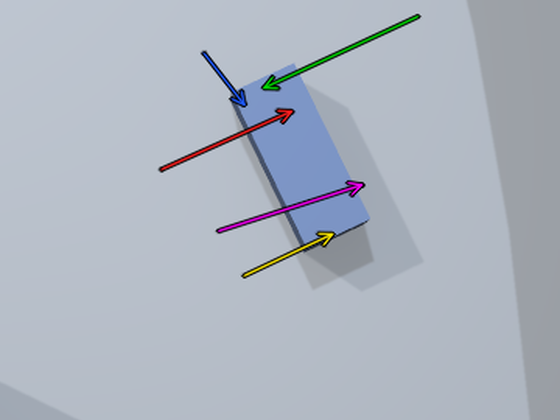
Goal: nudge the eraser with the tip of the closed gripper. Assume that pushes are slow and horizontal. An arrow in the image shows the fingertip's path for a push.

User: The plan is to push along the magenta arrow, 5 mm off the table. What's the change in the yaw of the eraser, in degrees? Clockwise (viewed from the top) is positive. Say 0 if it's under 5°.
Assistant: -54
